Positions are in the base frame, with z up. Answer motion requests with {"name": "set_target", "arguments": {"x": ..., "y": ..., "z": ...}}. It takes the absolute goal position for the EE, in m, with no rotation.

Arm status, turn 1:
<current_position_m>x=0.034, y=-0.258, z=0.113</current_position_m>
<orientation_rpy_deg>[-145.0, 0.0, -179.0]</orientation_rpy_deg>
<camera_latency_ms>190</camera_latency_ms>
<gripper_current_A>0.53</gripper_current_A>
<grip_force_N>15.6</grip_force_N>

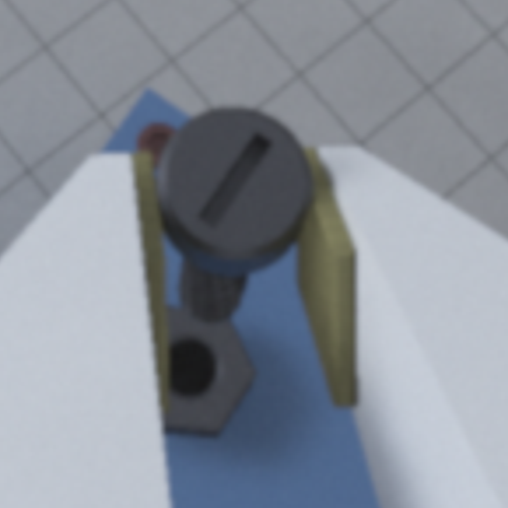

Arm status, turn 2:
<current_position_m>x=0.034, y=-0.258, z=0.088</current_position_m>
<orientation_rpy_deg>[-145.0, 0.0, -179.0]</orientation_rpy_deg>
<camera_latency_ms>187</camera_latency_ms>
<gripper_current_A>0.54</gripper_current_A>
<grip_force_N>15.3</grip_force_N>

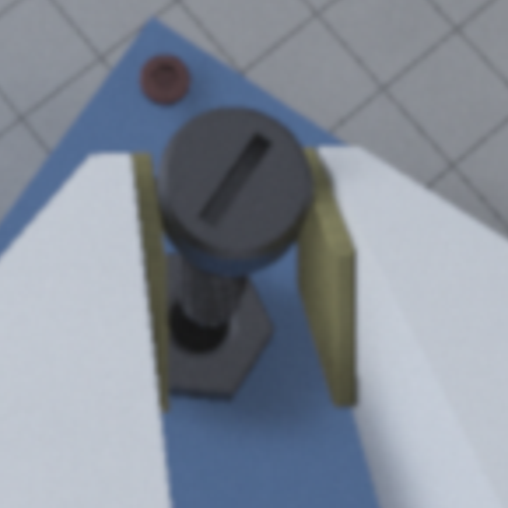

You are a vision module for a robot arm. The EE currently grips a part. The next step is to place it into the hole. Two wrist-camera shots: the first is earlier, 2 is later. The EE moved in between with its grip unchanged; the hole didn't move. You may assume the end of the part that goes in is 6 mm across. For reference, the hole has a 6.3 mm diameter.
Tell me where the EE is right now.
x=0.034, y=-0.258, z=0.088
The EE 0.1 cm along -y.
{"name": "set_target", "arguments": {"x": 0.034, "y": -0.259, "z": 0.088}}
